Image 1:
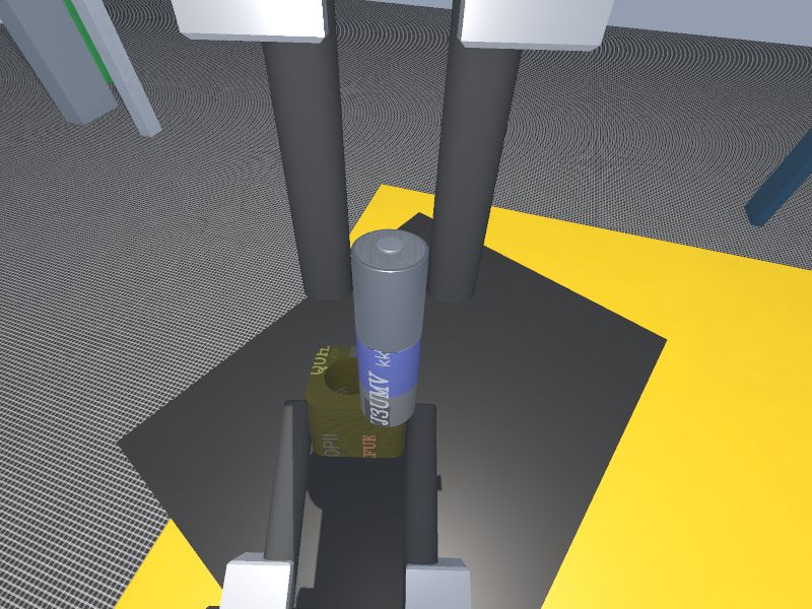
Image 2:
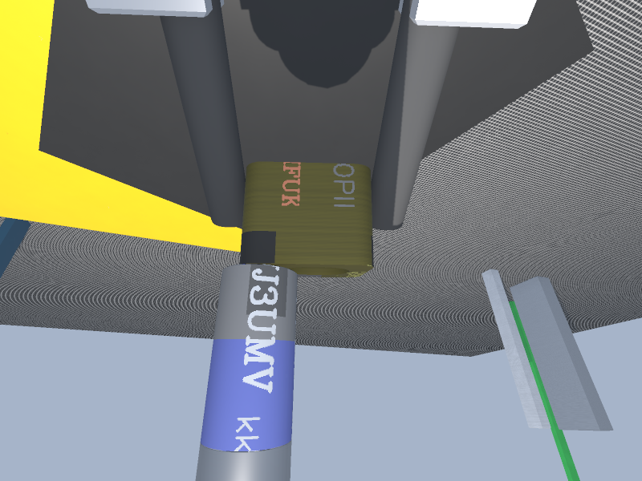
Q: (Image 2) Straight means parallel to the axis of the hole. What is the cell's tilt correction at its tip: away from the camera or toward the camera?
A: The tip needs 7.7° toward the camera.

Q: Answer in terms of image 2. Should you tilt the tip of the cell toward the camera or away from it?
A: toward

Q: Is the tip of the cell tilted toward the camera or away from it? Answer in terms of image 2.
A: away

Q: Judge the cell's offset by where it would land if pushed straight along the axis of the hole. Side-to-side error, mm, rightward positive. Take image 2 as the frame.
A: -17.2 mm

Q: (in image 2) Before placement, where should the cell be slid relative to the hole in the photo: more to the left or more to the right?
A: It should be slid more to the right.

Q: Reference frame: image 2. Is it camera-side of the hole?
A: Yes.
